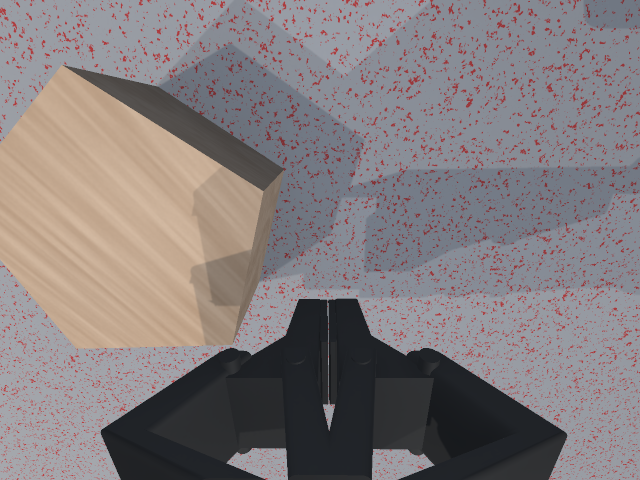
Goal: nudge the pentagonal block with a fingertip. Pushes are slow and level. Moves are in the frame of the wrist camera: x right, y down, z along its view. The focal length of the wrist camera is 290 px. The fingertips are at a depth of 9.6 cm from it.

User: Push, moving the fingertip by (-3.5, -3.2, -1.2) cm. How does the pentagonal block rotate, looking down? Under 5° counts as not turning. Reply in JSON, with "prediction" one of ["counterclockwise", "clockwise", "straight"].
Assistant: {"prediction": "counterclockwise"}

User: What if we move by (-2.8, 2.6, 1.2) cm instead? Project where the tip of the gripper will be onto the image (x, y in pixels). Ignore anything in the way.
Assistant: (252, 389)

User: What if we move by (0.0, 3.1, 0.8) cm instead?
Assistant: (327, 409)

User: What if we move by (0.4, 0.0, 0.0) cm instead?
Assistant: (338, 328)

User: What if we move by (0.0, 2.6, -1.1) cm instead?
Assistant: (329, 429)
